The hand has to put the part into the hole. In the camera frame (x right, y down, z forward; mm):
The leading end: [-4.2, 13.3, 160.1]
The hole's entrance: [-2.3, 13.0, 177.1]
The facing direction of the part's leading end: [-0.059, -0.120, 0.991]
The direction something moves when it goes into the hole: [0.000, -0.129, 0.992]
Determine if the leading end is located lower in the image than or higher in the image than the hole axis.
Higher

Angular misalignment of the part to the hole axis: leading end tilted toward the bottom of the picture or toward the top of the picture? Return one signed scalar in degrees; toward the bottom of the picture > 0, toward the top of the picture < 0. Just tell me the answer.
1

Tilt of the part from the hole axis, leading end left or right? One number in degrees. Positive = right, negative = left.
-3

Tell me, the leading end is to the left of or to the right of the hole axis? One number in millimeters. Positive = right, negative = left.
-1.9
